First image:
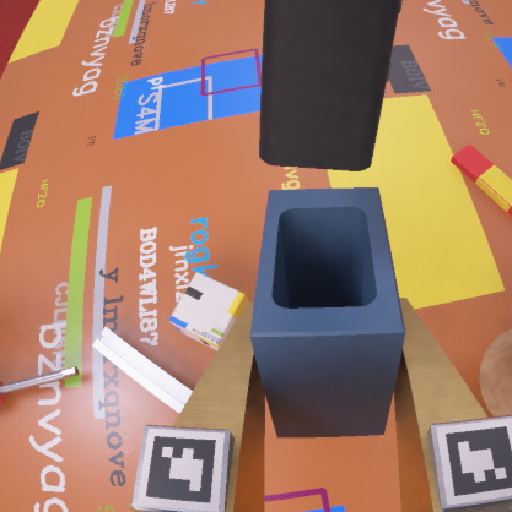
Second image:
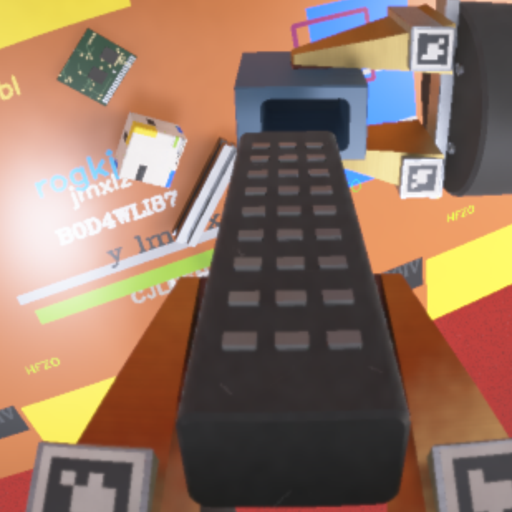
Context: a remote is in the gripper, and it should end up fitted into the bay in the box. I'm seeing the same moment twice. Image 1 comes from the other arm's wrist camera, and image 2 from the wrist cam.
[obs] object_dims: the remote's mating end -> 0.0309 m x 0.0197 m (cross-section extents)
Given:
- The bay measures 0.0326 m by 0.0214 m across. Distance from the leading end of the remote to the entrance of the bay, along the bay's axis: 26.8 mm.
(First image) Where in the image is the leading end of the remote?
x=315, y=129
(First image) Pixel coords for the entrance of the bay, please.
x=323, y=251
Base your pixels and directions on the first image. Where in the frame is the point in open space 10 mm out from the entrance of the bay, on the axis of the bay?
x=322, y=216
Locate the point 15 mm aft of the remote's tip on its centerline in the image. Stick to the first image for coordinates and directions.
x=322, y=58
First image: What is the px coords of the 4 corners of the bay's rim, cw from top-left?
x=279, y=208, x=365, y=206, x=378, y=305, x=270, y=308
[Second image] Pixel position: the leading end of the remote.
x=287, y=159
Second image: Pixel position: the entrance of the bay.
x=305, y=125
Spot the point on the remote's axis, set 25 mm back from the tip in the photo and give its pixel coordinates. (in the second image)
x=288, y=187
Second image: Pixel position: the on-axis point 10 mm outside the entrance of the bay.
x=306, y=136
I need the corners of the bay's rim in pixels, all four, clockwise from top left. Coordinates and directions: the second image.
x=259, y=99, x=350, y=98, x=349, y=152, x=261, y=153
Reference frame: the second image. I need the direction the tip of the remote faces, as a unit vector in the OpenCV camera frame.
[0.01, -0.41, 0.91]
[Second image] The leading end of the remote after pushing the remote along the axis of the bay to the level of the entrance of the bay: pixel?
x=287, y=128
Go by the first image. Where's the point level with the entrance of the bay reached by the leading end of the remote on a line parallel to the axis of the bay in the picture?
x=319, y=232
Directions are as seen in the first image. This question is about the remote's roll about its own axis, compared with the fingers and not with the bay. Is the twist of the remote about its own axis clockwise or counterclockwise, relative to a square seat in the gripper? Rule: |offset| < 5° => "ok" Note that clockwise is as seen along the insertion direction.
ok
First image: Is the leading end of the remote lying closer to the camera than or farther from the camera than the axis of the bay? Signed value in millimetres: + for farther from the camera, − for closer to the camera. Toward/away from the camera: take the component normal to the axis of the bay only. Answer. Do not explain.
+6.6
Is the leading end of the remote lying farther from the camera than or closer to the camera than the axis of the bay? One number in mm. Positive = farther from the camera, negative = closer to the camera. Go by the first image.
+6.6
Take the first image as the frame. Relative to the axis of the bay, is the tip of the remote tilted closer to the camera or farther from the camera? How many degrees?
0°
